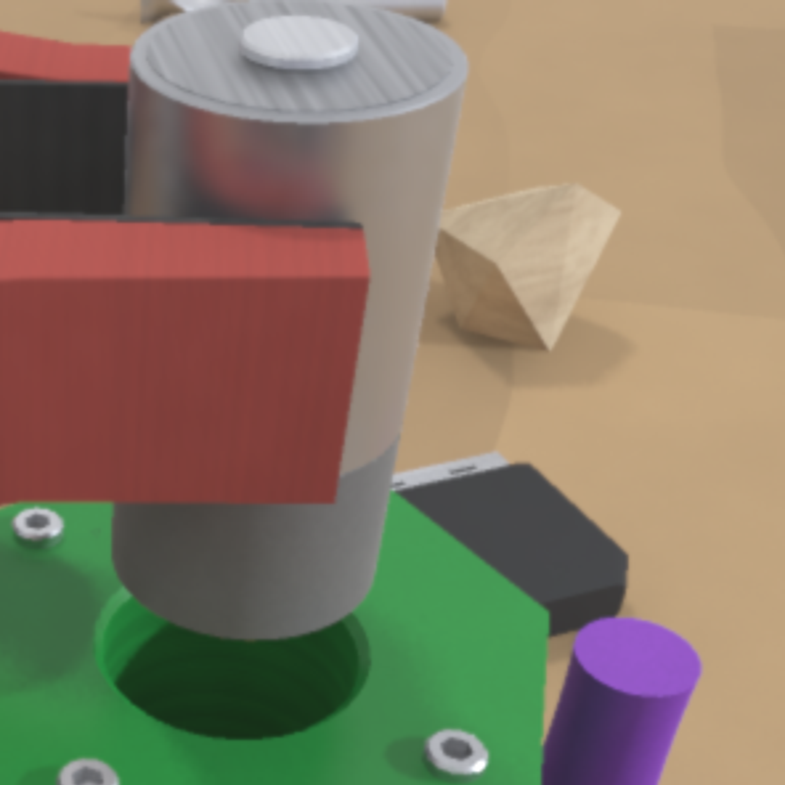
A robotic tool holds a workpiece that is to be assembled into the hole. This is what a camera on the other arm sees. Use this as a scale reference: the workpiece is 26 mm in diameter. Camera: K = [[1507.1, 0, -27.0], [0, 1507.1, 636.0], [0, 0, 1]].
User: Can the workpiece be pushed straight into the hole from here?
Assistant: Yes. It's lined up and straight, so guide it straight in.

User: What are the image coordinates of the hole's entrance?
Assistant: [230, 643]

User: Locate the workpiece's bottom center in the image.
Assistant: [241, 557]

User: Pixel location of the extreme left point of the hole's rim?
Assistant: [103, 629]

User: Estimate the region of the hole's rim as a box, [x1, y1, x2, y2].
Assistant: [102, 564, 359, 732]

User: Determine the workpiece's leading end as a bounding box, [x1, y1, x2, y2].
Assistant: [111, 482, 373, 642]

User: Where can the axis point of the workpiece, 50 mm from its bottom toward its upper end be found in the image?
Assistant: [297, 51]

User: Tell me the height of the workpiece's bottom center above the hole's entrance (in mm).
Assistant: 11.2 mm

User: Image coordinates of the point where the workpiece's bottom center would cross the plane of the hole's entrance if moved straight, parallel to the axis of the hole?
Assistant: [232, 642]

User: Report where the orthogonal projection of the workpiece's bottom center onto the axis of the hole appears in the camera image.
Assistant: [239, 558]
